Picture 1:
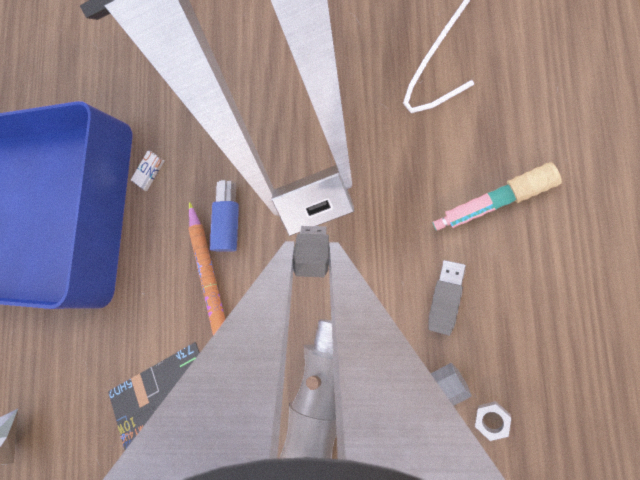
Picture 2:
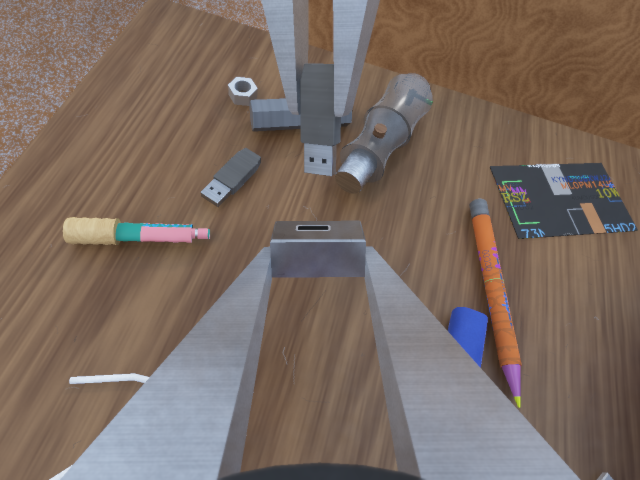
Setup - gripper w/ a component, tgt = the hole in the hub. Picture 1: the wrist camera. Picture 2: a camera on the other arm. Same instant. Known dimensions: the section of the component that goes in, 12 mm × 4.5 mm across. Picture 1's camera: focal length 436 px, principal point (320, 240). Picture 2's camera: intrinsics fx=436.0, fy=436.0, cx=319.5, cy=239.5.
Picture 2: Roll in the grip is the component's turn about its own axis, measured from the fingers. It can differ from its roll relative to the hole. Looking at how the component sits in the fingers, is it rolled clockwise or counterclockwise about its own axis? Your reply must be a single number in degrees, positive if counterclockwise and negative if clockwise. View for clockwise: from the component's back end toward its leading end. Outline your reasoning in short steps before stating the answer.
Across its leading end, its midline runs from (306, 171) to (333, 175)
Square in the fingers, that would run from (306, 171) to (333, 175)
So it's rolled about 0°
Answer: 0
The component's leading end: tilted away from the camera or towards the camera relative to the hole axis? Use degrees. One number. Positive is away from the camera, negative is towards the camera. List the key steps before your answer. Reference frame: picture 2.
If it were straight, the component would be seen about 76° from end-on
It's seen about 74° from end-on
Its back end leans 76 - 74 = 2° towards the camera, so its leading end points away from the camera
Answer: 2
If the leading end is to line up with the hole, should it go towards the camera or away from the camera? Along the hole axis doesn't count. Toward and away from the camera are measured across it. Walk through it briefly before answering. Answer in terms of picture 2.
Picture 2: leading end at (319, 173), hole at (313, 227)
Picture 1: leading end at (313, 230), hole at (318, 208)
Let g be the gap along the axis, d the offset away from picture 2's camera, and s the offset to the right in picture 2
s ≈ 2.8 mm
In picture 2 it looks 21.6 mm out along the axis: 0.93 g + 0.36 d = 21.6
In picture 1 it looks 10.4 mm out along the axis: 0.37 g + 0.86 d + 0.34 s = 10.4
Solving: g = 22.8 mm, d = 1.2 mm
Answer: towards
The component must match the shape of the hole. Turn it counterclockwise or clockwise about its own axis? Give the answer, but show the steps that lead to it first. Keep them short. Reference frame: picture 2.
Across its leading end, its midline runs from (306, 171) to (333, 175)
Matched to the hole, that would run from (304, 173) to (335, 173)
So it's rolled about 24° clockwise
Answer: counterclockwise
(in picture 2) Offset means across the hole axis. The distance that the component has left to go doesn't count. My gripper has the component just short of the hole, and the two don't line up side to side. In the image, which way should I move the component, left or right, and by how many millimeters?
Left, 2.8 mm
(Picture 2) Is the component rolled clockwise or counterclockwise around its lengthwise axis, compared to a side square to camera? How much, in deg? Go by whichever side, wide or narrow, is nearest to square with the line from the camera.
23° clockwise
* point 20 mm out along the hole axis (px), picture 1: (318, 223)
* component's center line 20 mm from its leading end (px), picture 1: (312, 248)
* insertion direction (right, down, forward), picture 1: [-0.01, -0.43, 0.90]
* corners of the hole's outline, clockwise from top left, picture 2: (298, 225), (328, 225), (328, 230), (297, 230)
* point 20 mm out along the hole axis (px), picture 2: (312, 180)
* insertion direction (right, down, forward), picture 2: [0.00, 0.92, 0.38]
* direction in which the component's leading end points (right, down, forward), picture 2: [-0.01, 0.91, 0.42]
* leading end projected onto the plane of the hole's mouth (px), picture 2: (320, 226)
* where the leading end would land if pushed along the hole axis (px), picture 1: (314, 212)
